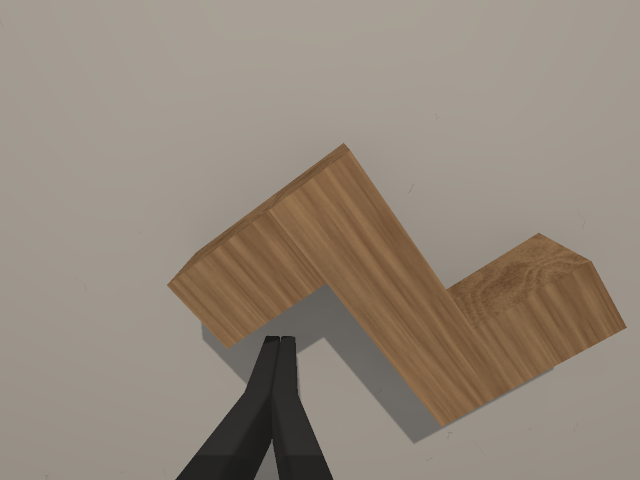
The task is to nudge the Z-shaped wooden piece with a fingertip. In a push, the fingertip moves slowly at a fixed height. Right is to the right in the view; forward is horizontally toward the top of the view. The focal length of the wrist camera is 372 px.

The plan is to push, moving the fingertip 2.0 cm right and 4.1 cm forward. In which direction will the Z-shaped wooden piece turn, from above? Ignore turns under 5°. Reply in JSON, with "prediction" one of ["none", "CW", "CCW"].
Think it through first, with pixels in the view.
The push goes from [280, 359] to [346, 233].
In the view, it goes mostly up.
The center of mass is at [393, 287].
The push's line passes left of the center of mass.
Pushing up, left of the center of mass, turns it clockwise.
Answer: {"prediction": "CW"}
